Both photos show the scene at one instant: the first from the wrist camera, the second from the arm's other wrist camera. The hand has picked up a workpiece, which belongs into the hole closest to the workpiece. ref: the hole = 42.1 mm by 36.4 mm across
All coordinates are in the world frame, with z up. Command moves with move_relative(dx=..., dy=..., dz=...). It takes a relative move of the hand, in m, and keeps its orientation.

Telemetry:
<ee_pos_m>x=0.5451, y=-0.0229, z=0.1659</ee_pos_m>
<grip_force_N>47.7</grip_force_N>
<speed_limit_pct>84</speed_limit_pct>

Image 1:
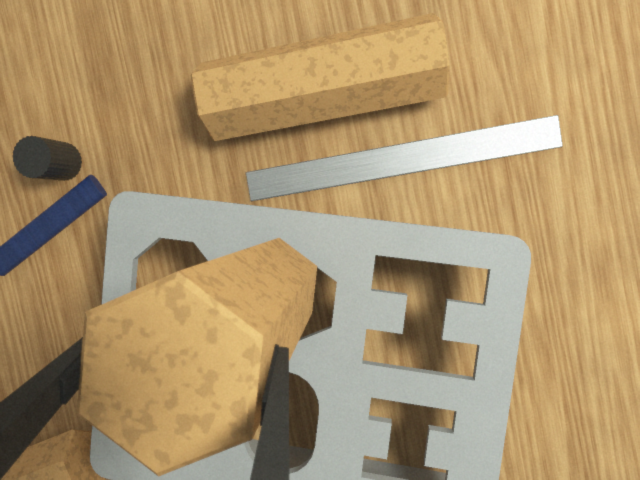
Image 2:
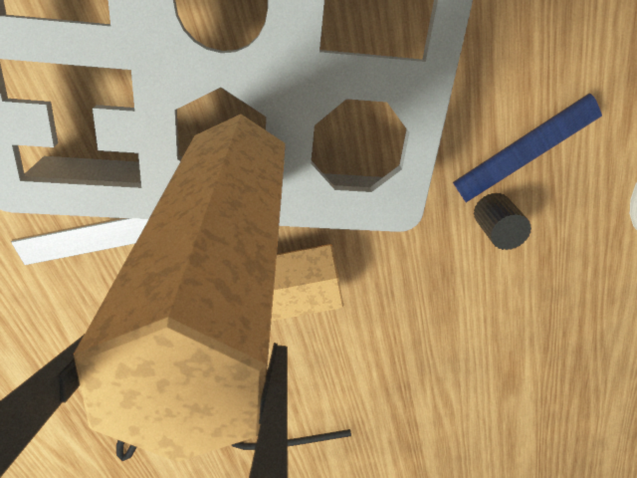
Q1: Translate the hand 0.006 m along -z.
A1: move_relative(dx=0.0000, dy=0.0000, dz=-0.0060)
